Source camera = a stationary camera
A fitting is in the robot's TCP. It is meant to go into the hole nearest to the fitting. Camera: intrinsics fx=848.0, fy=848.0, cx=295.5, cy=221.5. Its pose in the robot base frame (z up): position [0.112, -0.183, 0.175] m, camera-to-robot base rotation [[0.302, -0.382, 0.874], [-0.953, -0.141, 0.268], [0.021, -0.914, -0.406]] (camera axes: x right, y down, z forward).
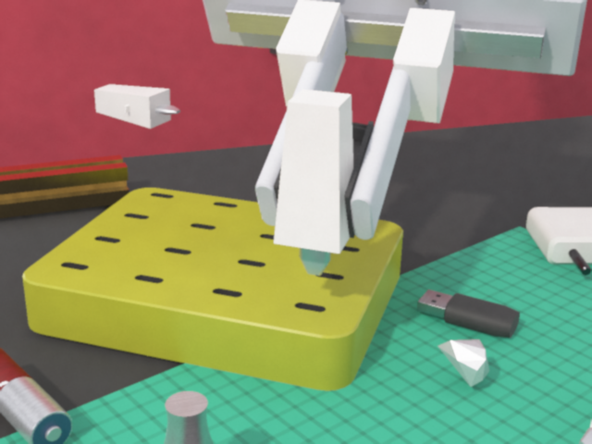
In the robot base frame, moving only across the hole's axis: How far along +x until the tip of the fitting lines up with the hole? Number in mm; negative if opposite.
3.1
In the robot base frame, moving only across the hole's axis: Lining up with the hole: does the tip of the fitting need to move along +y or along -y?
+y
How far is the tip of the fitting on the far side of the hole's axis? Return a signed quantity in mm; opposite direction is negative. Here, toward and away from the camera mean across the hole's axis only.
-3.5
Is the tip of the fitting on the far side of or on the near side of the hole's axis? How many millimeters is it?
Near side, 3.5 mm
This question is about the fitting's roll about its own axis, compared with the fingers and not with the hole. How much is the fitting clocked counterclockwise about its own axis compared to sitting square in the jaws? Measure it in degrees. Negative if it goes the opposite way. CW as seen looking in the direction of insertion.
0.0
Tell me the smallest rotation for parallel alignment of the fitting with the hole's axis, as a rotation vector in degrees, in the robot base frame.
[0, 0, 0]
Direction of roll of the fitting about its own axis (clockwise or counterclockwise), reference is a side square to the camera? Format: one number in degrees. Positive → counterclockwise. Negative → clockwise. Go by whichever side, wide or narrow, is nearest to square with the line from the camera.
-15.5
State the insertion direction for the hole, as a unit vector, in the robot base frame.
[0.00, 0.00, -1.00]
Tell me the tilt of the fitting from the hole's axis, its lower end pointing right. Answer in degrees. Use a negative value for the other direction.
0.0
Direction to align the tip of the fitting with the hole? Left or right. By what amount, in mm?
Left, 1.1 mm
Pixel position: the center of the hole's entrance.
(310, 307)
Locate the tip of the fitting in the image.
(314, 273)
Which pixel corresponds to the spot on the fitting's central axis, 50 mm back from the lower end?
(318, 137)
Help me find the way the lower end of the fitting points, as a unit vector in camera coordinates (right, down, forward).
[-0.02, 0.91, 0.41]
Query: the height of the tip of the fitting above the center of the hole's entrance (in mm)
15.5 mm
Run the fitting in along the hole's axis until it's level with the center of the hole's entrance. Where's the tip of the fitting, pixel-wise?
(312, 312)
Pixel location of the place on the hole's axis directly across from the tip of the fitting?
(311, 268)
